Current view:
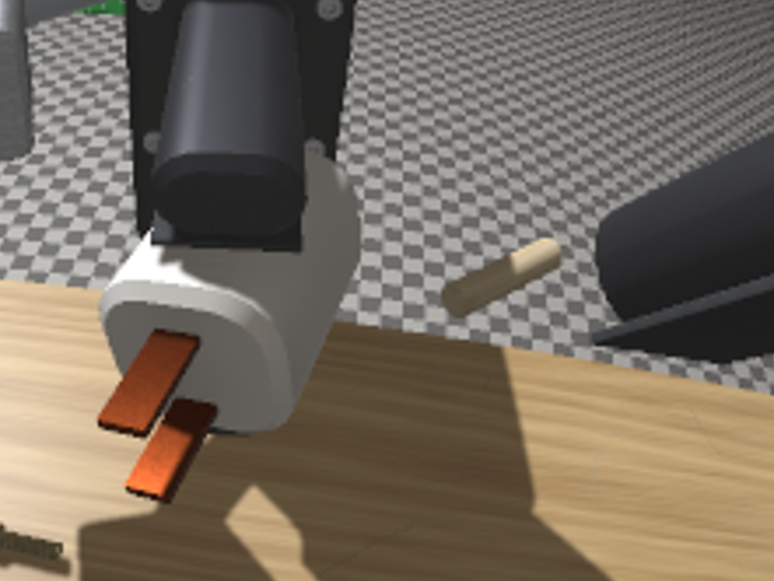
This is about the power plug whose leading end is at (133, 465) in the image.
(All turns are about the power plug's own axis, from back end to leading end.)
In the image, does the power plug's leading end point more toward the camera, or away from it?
Toward
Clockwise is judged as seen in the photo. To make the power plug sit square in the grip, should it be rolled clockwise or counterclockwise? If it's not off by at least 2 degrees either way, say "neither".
Clockwise
